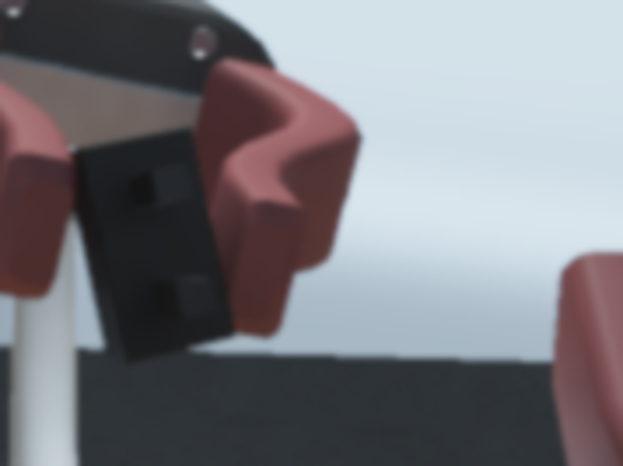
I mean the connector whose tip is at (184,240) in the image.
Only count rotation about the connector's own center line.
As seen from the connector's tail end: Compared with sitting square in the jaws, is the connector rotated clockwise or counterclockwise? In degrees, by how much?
Clockwise, 23 degrees
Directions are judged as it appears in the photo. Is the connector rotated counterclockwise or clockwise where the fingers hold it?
Counterclockwise
